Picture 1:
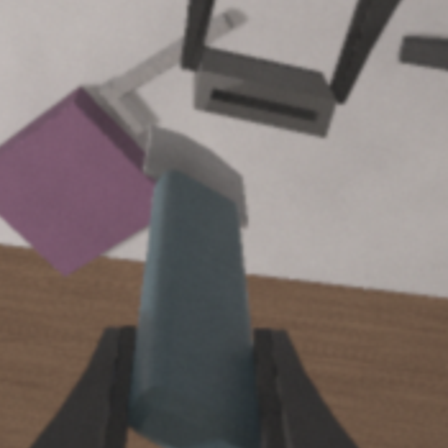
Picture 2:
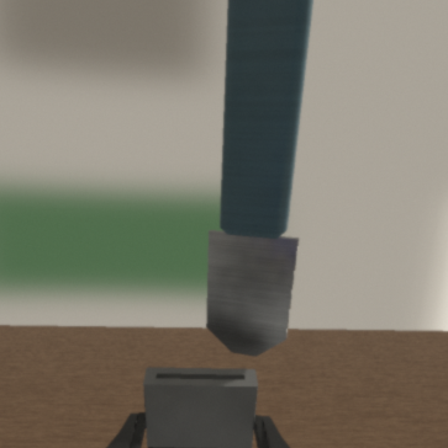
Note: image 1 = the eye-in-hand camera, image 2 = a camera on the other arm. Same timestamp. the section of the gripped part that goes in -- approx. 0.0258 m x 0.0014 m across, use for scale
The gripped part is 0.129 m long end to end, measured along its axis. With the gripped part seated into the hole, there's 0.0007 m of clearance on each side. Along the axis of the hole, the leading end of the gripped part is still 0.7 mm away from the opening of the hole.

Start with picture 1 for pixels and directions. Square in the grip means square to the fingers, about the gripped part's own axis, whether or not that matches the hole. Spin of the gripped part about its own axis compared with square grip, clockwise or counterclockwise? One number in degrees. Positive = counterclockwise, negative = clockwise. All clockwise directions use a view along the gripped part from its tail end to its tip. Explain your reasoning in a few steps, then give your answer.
Across its tip, its midline runs from (182, 134) to (210, 150)
Square in the fingers, that would run from (180, 142) to (212, 142)
So it's rolled about 31° clockwise
So: -31

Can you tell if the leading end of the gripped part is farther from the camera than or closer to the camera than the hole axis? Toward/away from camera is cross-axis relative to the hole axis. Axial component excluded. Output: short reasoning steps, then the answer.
Picture 1: tip at (196, 142), hole at (264, 105)
Picture 2: tip at (243, 354), hole at (200, 376)
Let g be the gap along the axis, d the offset away from picture 1's camera, and s the offset to the right in picture 1
s ≈ -17.7 mm
In picture 1 it looks 5.3 mm out along the axis: 0.28 g + 0.95 d + 0.12 s = 5.3
In picture 2 it looks 7.7 mm out along the axis: 0.84 g + 0.51 d - 0.18 s = 7.7
Solving: g = 0.8 mm, d = 7.6 mm
So: farther

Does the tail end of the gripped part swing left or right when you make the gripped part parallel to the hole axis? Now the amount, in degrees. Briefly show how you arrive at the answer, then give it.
Tip at (196, 142)
50 mm back along its center line: (196, 216)
If it were straight, that would be at (195, 218)
The difference has a component of 0.7 px right
At about 4.87 px/mm, that's 0.7 / 4.87 = 0.1 mm
Its tail end leans asin(0.1 / 50) = 0° that way
So: 0°

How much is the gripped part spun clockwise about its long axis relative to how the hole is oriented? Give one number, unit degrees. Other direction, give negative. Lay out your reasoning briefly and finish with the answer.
Across its tip, its midline runs from (182, 134) to (210, 150)
Matched to the hole, that would run from (180, 139) to (212, 146)
So it's rolled about 18° clockwise
So: 18
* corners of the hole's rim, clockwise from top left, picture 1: (212, 87), (319, 111), (316, 122), (209, 98)
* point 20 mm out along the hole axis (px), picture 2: (201, 317)
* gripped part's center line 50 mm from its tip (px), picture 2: (255, 196)
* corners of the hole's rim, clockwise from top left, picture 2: (156, 373), (244, 374), (245, 379), (155, 378)
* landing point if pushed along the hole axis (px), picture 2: (243, 356)
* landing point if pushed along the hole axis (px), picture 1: (196, 141)
